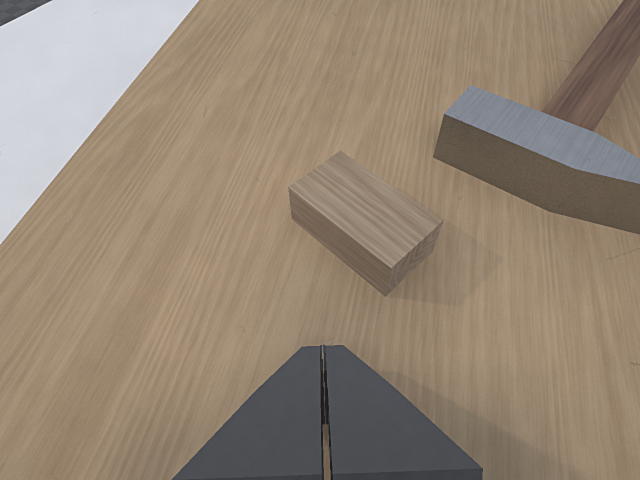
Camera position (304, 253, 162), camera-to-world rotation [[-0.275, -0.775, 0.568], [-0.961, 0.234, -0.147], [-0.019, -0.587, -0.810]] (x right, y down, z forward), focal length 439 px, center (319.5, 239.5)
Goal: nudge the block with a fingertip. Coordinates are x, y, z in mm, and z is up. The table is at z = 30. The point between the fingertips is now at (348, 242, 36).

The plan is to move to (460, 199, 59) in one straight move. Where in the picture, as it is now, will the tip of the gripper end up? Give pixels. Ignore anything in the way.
(346, 62)

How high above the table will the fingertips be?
29 mm

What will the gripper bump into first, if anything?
The block
